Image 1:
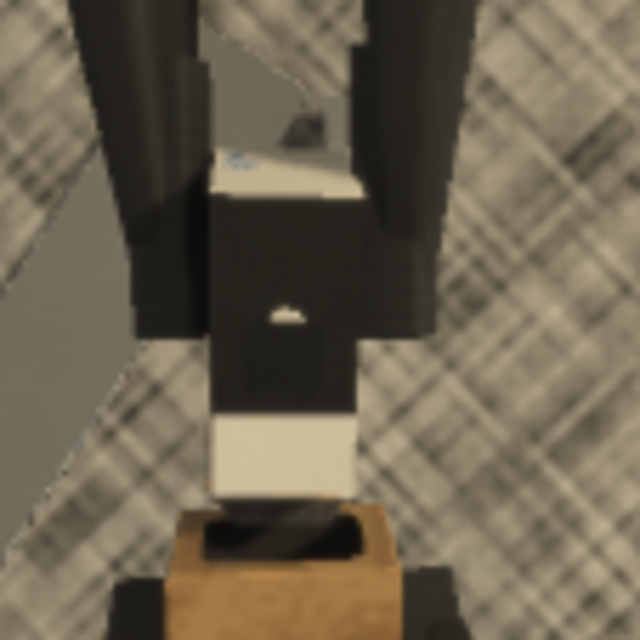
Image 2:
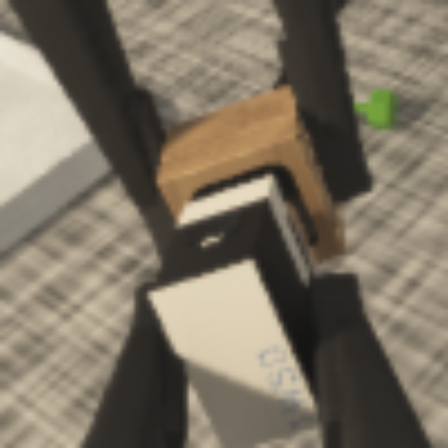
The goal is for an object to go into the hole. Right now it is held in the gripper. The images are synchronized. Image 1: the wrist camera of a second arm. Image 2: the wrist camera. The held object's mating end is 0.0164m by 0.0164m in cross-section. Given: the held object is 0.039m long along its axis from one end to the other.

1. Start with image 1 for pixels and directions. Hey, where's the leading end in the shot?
(279, 503)

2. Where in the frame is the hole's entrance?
(283, 537)

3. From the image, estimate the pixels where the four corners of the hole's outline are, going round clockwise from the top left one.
(205, 516), (358, 511), (368, 559), (198, 566)

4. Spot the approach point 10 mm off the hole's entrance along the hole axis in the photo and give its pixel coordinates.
(280, 452)

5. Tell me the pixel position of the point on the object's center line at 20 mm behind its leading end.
(282, 338)

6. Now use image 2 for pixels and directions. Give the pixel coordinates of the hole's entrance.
(254, 220)

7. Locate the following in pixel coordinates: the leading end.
(264, 245)

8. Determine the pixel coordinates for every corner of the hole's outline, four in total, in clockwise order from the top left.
(183, 193), (285, 157), (323, 246), (225, 279)

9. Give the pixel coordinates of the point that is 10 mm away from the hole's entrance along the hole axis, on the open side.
(253, 249)

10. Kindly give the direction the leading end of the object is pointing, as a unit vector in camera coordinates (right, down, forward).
[0.01, -0.35, 0.93]

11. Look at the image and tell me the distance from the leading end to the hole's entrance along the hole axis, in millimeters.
2.9

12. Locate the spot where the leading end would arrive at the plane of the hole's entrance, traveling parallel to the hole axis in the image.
(264, 237)

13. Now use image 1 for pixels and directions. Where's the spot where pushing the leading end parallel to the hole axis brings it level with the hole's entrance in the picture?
(280, 527)

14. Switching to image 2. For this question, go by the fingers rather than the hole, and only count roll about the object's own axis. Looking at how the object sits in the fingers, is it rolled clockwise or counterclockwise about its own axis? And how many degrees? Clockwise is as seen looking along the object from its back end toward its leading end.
20° counterclockwise

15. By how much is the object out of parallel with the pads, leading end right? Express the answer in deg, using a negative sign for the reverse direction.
7

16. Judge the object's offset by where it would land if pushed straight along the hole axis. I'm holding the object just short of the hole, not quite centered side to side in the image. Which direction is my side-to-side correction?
Leftward.

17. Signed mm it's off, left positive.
-1.7 mm

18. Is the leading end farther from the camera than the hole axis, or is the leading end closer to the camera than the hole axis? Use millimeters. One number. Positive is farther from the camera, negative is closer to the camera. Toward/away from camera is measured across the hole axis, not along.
3.4

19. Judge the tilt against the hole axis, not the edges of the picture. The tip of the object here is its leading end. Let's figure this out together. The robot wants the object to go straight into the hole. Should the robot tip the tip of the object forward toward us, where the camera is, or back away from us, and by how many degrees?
Forward toward us, 6 degrees.

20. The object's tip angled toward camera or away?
away

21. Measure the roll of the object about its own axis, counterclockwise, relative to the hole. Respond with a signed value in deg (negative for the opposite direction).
1

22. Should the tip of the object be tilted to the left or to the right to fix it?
The tip should be tilted to the left.

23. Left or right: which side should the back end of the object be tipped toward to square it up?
Right

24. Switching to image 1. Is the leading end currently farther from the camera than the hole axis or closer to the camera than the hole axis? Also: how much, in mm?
3.8 mm farther

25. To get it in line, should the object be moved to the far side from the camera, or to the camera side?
To the camera side, 3.8 mm.
